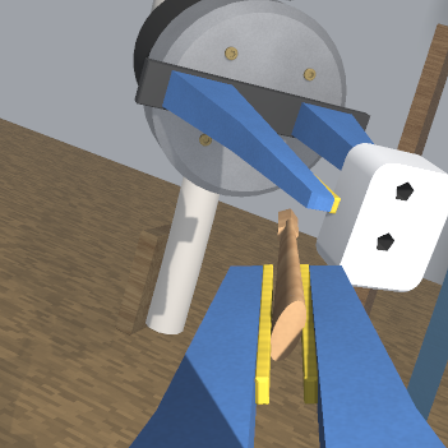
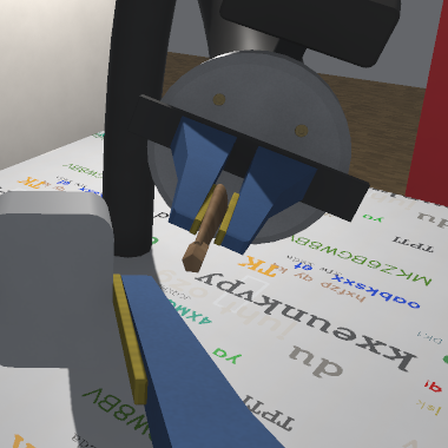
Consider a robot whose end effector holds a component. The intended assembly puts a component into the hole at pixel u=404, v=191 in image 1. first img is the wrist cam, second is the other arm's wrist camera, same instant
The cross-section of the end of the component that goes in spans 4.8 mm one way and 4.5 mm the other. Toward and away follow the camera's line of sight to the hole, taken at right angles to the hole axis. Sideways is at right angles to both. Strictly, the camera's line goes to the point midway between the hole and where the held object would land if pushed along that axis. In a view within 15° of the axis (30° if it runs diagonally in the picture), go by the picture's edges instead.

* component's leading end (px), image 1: (287, 217)
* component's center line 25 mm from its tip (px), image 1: (287, 262)
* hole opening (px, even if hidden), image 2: (64, 217)
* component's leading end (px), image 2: (192, 264)
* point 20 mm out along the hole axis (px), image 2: (64, 190)
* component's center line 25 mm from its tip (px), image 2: (207, 229)
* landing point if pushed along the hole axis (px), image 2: (192, 265)
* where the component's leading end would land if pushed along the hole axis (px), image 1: (285, 215)
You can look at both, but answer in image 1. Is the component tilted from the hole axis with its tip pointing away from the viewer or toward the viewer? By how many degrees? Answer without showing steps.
18 degrees away
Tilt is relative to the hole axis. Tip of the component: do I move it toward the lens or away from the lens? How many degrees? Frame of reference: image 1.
Toward the lens, 18°
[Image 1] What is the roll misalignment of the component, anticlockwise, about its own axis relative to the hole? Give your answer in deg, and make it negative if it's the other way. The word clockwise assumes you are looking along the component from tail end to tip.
-2
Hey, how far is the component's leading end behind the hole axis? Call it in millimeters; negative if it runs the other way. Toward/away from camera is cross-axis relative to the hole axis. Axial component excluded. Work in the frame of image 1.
-19.9
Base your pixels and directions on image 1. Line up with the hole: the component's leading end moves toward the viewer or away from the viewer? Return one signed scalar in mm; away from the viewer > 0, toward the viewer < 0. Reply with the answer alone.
19.9
